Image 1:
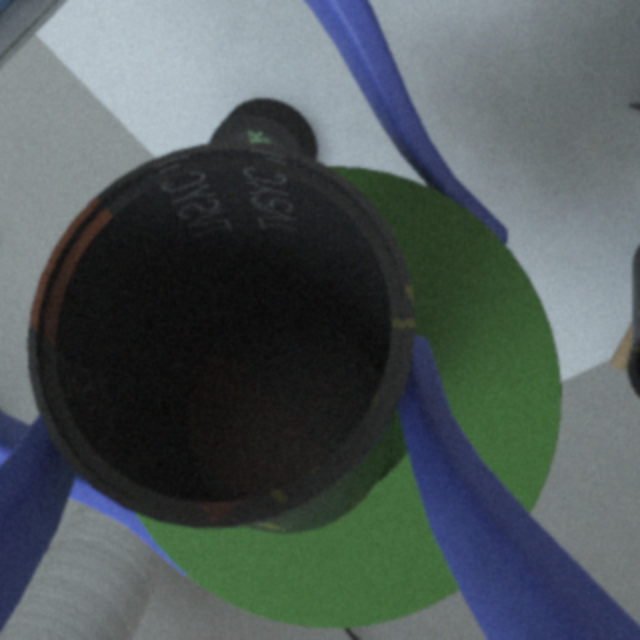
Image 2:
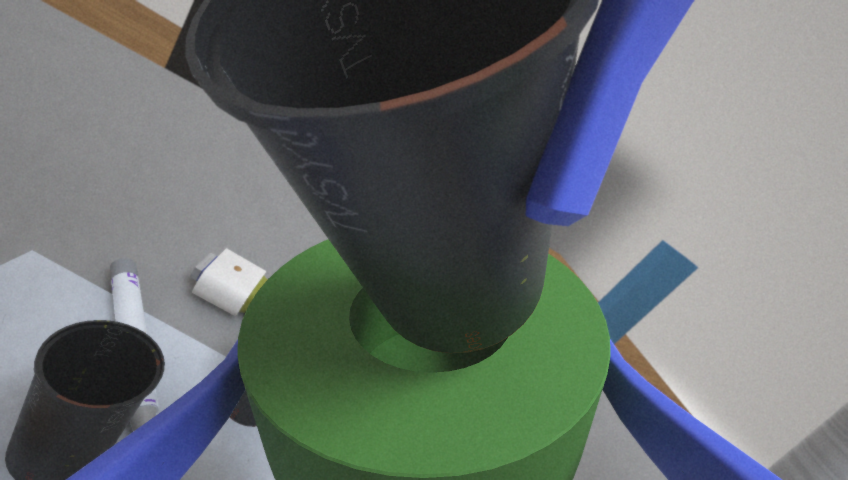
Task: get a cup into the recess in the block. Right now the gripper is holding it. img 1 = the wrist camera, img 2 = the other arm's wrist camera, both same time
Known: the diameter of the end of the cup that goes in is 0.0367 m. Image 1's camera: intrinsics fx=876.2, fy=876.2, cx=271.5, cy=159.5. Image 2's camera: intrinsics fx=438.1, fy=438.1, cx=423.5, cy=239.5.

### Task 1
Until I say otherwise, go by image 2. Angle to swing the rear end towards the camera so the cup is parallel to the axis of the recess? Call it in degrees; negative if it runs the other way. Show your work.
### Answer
If it were straight, the cup would be seen about 55° from end-on
It's seen about 31° from end-on
Its rear end leans 55 - 31 = 24° towards the camera, so its tip points away from the camera
Final answer: -24
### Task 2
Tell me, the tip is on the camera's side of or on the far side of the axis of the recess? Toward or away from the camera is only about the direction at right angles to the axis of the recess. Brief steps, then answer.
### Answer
Image 2: tip at [456, 271], recess at [430, 309]
Image 1: tip at [286, 418], recess at [321, 394]
Let g be the gap along the axis, d the offset away from image 2's camera, and s the offset to the right in image 2
s ≈ 5.7 mm
In image 2 it looks 8.3 mm out along the axis: 0.76 g + 0.65 d - 0.02 s = 8.3
In image 1 it looks 1.7 mm out along the axis: 0.23 g + 0.89 d + 0.39 s = 1.7
Solving: g = 14.9 mm, d = -4.4 mm
Final answer: camera's side
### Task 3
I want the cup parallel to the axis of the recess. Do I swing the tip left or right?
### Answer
left
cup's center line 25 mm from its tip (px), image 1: [264, 386]
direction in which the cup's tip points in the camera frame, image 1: [0.14, 0.45, 0.88]
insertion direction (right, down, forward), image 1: [-0.02, 0.04, 1.00]
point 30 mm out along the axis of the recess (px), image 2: [432, 198]
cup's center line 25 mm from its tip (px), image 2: [438, 197]
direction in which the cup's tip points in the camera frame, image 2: [0.18, 0.56, 0.81]
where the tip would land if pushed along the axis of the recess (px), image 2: [454, 322]
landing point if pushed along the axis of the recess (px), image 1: [283, 398]
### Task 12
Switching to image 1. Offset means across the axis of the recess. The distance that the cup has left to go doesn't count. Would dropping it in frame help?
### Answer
No
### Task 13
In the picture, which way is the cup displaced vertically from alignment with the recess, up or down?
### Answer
Down
